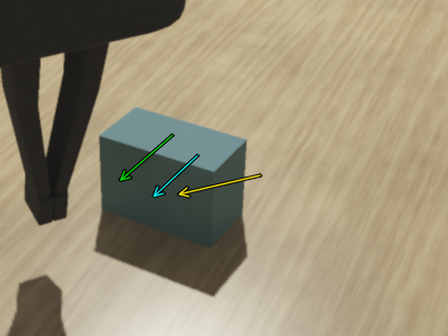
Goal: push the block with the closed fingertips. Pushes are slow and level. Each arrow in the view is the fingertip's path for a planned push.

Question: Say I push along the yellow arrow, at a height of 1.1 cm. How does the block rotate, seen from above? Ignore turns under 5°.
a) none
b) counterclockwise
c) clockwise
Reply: c
